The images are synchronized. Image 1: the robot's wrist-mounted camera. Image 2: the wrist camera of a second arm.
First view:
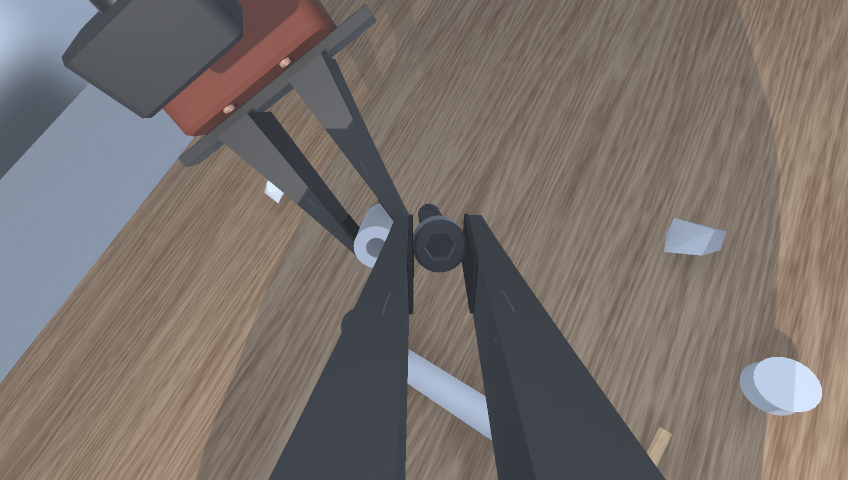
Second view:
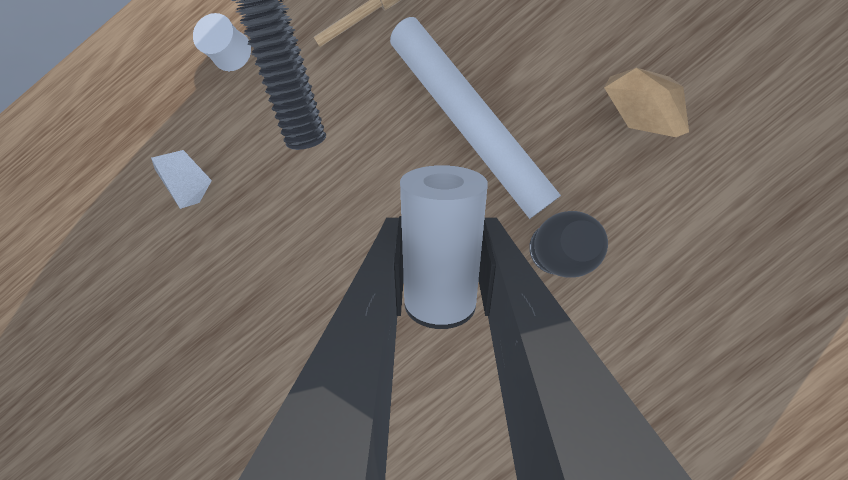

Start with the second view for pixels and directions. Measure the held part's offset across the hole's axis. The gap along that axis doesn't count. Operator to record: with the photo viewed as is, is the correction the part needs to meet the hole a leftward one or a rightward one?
Rightward
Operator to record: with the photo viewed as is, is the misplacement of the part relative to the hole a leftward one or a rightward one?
Leftward
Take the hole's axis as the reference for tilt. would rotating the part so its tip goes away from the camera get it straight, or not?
no
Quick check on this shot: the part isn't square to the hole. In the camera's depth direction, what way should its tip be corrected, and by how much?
Toward the camera, 6°
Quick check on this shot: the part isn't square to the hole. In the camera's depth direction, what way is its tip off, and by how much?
Away from the camera, 6°
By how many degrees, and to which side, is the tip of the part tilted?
8° to the right
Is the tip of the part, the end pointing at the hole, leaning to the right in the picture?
Yes
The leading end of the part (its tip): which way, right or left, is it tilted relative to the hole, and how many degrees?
Right, 8°
